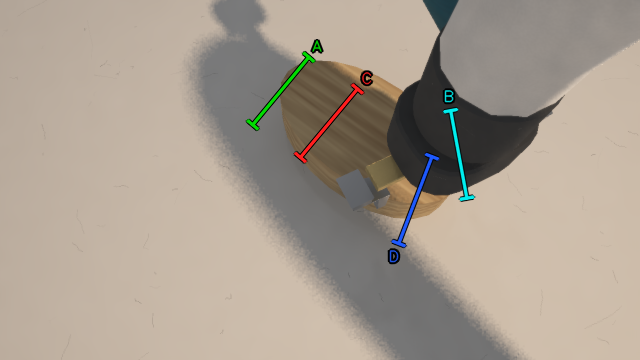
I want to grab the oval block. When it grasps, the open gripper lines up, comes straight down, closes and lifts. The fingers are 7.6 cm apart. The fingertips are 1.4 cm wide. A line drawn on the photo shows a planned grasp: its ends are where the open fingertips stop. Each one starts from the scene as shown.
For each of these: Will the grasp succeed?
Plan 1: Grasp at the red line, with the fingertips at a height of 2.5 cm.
No.
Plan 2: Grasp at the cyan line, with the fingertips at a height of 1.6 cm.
No.
